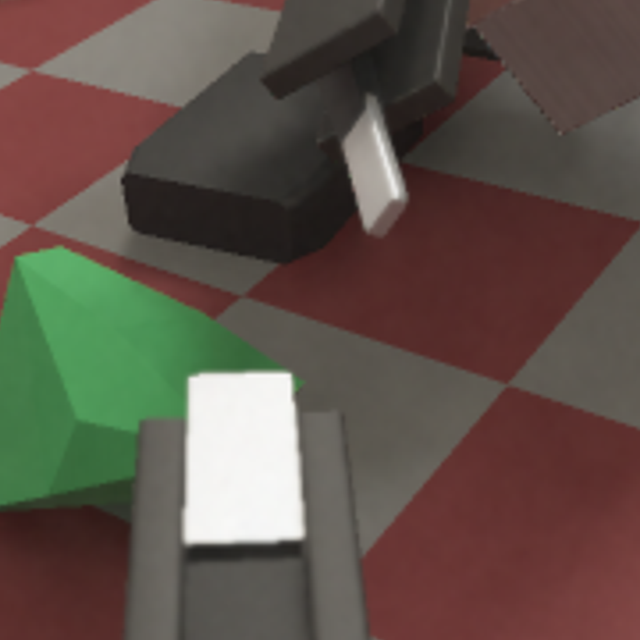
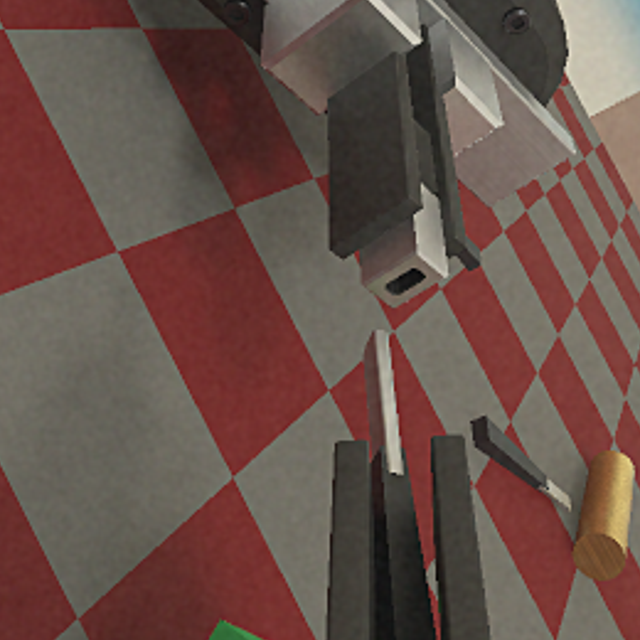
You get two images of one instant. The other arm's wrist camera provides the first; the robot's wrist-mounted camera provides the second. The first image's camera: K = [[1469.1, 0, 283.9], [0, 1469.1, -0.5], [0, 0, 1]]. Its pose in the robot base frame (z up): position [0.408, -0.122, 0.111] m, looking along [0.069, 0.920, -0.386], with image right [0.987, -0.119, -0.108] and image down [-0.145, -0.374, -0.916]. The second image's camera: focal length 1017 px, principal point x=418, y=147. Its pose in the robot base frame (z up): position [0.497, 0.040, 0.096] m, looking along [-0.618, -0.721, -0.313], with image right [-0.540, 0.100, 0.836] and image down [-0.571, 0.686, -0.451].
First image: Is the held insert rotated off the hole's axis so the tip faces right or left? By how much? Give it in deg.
3° right
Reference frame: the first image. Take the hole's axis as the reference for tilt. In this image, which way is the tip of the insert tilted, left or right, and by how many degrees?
Right, 3 degrees
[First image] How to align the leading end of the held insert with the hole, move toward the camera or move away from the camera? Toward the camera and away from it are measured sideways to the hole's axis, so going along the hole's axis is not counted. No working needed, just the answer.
Away
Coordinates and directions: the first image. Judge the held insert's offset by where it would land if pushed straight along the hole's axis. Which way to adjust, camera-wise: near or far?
Far.
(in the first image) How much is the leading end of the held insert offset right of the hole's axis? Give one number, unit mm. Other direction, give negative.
12
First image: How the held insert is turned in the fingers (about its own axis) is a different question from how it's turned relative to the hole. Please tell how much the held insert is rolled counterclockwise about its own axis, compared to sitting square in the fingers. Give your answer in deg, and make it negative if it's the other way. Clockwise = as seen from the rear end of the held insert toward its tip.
-20
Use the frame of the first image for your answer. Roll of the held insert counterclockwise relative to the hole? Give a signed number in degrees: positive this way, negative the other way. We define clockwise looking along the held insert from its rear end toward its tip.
33
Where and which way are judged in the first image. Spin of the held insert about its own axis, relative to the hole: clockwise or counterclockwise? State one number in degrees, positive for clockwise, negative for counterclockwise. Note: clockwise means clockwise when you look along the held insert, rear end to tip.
-33
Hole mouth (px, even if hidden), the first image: x=242, y=426
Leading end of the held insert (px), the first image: x=387, y=217
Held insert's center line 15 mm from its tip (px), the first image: x=360, y=125
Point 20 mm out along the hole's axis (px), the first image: x=238, y=258
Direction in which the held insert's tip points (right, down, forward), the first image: [0.09, 0.41, -0.91]
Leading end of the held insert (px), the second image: x=374, y=340
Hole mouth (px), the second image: x=405, y=282
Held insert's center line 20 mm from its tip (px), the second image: x=392, y=516
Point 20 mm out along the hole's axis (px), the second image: x=416, y=412
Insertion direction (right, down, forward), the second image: [-0.07, -0.63, 0.77]
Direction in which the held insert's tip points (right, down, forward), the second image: [-0.11, -0.66, 0.75]
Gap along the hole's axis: 19 mm
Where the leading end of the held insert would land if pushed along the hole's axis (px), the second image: x=368, y=217
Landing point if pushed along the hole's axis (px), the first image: x=418, y=373
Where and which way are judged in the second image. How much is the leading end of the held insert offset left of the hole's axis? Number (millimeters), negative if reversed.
4
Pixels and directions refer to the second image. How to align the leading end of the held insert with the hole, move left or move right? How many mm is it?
4 mm right
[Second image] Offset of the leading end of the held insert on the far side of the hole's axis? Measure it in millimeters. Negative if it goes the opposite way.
-12
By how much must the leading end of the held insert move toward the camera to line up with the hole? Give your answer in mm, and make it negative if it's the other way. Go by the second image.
-12
